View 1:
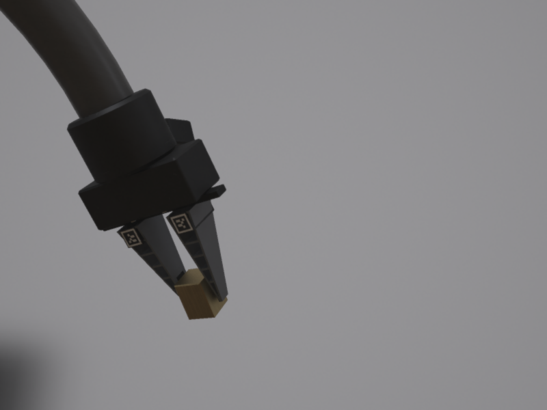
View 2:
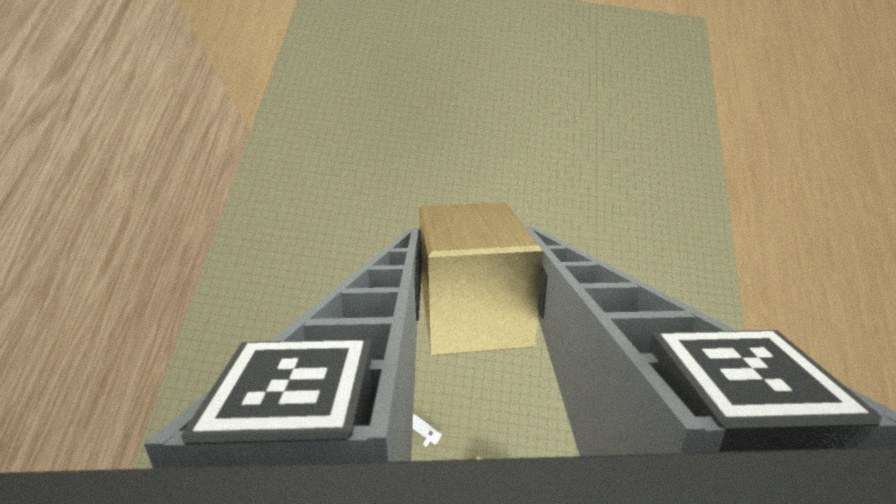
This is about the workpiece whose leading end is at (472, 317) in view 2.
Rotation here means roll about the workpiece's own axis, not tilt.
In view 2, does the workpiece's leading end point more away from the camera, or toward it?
away
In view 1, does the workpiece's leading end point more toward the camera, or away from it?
toward
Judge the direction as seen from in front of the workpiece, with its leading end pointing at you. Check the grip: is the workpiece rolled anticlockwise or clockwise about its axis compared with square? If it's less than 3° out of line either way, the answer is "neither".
clockwise
